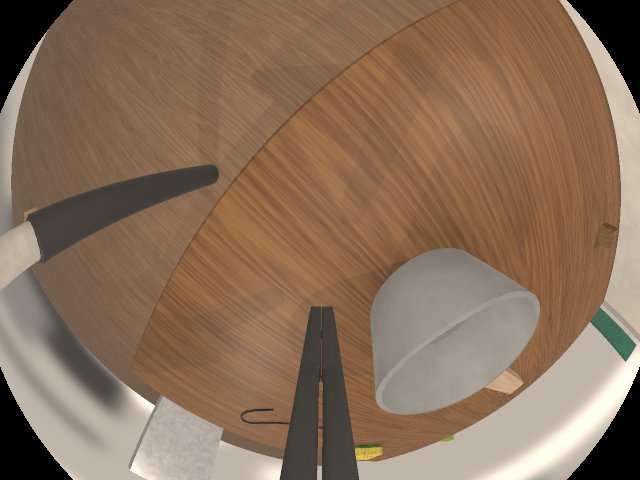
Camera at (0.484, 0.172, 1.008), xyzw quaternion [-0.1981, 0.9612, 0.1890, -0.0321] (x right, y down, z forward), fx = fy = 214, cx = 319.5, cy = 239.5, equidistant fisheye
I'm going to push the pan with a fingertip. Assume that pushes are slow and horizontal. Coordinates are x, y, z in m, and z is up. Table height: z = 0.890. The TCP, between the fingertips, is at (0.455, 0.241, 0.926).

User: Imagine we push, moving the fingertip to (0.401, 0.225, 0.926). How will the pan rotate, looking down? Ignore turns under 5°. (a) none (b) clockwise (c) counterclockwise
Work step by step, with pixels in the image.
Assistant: The push goes from (321, 315) to (419, 319).
In the image, it goes mostly right.
The center of mass is at (451, 333). Projected to the push's height, it's at (456, 341).
The push's line passes above the center of mass.
Pushing right, above the center of mass, turns it clockwise.
Answer: b
